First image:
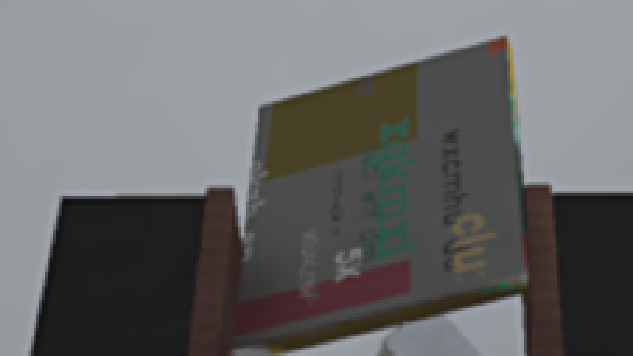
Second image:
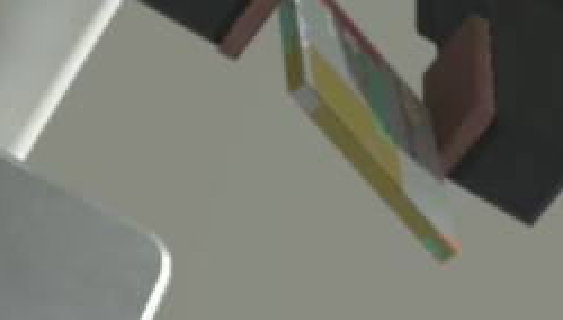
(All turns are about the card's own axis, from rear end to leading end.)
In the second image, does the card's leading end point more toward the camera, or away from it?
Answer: toward

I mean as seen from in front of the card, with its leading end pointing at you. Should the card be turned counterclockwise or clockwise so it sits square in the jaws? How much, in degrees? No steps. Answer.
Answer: counterclockwise, 19°

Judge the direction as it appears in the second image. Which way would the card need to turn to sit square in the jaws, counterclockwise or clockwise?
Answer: counterclockwise
